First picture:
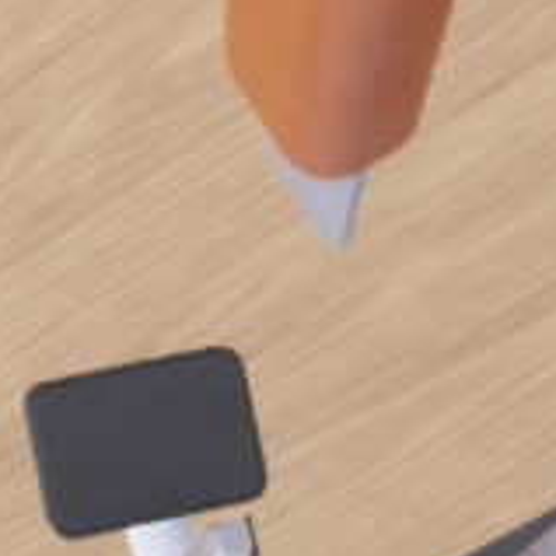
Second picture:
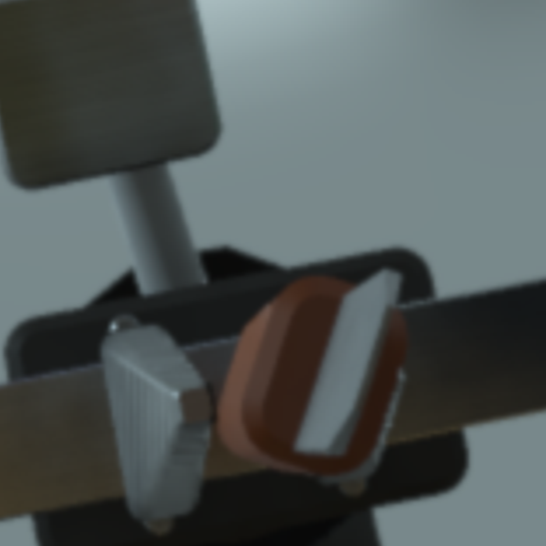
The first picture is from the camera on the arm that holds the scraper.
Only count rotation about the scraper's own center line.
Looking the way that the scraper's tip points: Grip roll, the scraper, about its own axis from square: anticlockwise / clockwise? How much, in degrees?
Anticlockwise, 29.6°
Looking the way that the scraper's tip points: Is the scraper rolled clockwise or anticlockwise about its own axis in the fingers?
Anticlockwise
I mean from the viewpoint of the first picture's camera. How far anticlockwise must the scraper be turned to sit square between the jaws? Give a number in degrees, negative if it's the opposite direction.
-29.6
